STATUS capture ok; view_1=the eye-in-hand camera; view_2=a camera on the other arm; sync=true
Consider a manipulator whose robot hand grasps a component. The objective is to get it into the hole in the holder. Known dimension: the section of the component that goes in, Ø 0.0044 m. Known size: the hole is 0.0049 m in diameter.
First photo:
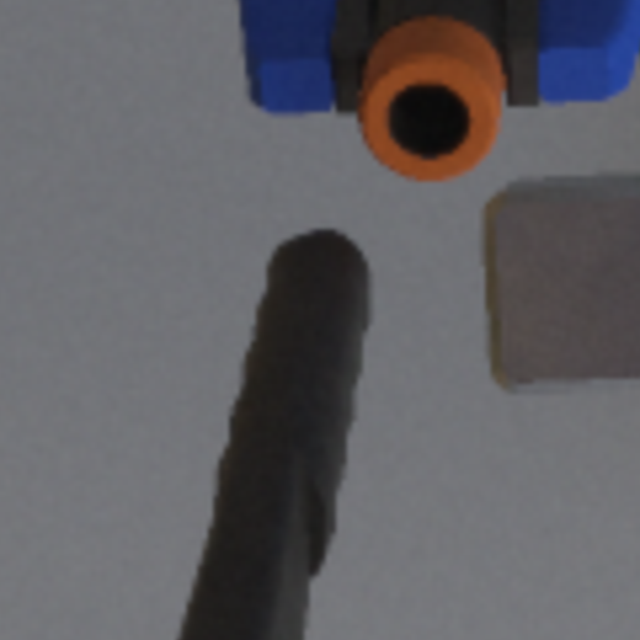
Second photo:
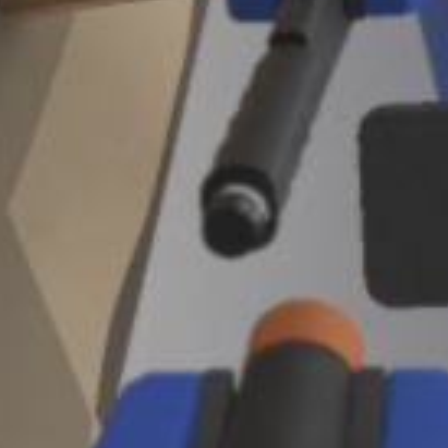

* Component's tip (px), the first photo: (325, 262)
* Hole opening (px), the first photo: (428, 120)
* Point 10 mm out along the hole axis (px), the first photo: (417, 193)
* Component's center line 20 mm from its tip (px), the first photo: (297, 398)
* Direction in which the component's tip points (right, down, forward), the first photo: [0.02, -0.34, 0.94]
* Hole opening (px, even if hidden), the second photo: (306, 346)
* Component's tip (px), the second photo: (229, 233)
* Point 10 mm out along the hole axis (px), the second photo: (318, 278)
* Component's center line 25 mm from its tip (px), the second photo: (274, 120)
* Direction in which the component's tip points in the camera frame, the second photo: [-0.02, 0.29, -0.96]
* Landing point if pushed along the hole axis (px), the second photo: (217, 277)
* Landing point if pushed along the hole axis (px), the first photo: (335, 212)

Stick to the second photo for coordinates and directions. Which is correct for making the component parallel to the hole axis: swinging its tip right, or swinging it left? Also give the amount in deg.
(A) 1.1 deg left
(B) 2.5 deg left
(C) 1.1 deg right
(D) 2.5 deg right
D

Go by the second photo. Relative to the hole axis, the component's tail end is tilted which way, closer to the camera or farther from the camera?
Farther

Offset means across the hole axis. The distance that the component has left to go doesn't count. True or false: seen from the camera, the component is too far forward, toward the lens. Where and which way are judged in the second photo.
True

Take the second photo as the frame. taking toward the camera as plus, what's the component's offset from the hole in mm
+4 mm

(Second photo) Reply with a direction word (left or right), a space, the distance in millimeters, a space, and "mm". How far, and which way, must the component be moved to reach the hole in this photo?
right 7 mm

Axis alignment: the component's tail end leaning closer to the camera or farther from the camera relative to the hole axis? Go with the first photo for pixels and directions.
Closer
